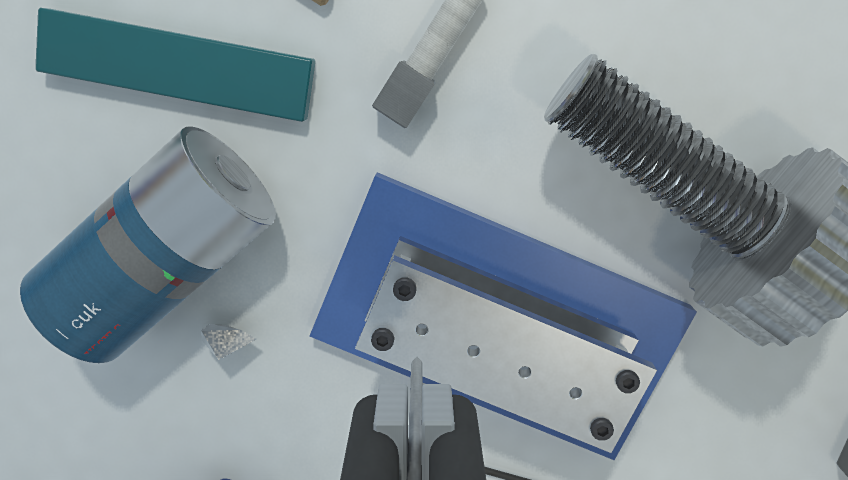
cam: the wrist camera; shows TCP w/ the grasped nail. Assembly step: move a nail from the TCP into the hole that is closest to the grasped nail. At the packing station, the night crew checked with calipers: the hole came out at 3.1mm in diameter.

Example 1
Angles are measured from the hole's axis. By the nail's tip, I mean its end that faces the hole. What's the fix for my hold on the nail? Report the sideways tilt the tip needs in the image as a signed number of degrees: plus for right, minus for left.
3°
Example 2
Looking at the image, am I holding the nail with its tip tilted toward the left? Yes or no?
Yes
